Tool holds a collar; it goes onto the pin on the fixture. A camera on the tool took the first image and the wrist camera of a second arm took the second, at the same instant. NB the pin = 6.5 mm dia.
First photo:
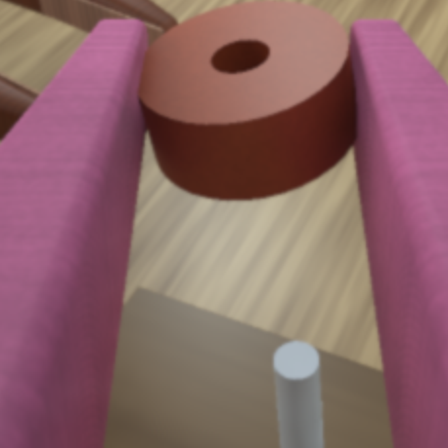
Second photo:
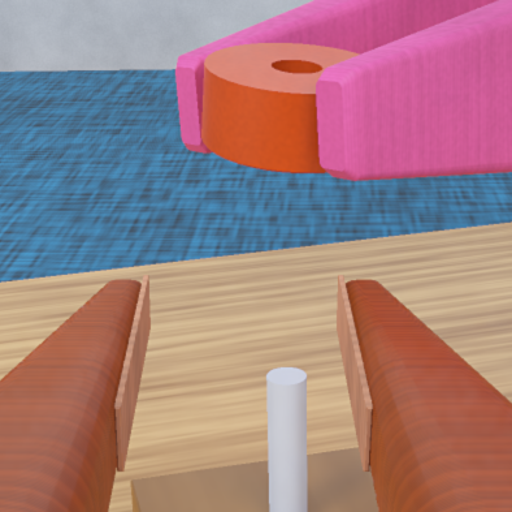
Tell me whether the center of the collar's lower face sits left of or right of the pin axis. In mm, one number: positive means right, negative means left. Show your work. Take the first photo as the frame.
Bottom at [257, 130], pin at [296, 359]
Gap along the axis ≈ 39.1 mm
Pushed straight on, it lands at [274, 354]
Its miss has a component of 20.9 px left
Scale that way ≈ 7.06 px/mm
Offset = 20.9 / 7.06 = 3.0 mm
=> -3.0

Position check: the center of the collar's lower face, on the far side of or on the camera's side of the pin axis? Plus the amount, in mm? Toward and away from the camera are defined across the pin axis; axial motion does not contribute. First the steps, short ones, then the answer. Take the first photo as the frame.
The first photo: bottom at [257, 130], pin at [296, 359]
The second photo: bottom at [291, 142], pin at [286, 375]
Let g be the gap along the axis, d the offset away from the first photo's camera, and s the offset to the right in the first photo
s ≈ -3.0 mm
In the first photo it looks 26.3 mm out along the axis: 0.65 g + 0.76 d + 0.01 s = 26.3
In the second photo it looks 33.8 mm out along the axis: 0.9 g - 0.3 d + 0.32 s = 33.8
Solving: g = 39.0 mm, d = 1.3 mm
=> 1.3 mm to the far side
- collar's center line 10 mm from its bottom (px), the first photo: [242, 63]
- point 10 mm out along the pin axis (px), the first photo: [292, 307]
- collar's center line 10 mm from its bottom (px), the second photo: [296, 74]
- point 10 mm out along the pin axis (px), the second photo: [285, 318]
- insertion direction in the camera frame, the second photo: [0.03, 0.92, 0.39]
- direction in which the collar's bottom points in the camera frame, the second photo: [-0.05, 0.88, 0.46]
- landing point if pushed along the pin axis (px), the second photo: [293, 384]
